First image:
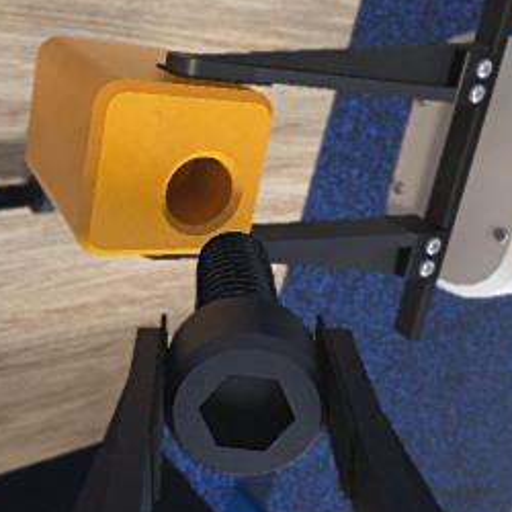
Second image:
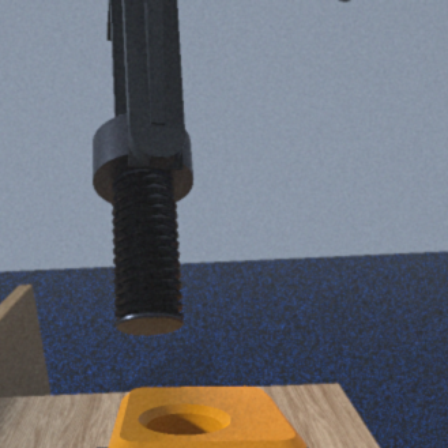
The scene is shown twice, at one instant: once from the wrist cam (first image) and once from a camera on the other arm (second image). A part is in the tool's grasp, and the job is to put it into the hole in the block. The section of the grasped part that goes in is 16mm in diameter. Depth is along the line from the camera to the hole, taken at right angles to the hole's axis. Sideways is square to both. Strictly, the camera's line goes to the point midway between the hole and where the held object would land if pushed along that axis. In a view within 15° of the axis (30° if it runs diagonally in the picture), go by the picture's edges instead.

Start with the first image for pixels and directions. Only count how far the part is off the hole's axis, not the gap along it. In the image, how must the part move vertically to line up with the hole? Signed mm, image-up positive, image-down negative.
+7 mm
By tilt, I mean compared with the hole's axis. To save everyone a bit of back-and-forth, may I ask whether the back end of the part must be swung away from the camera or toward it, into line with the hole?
Away
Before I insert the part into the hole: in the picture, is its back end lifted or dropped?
Dropped
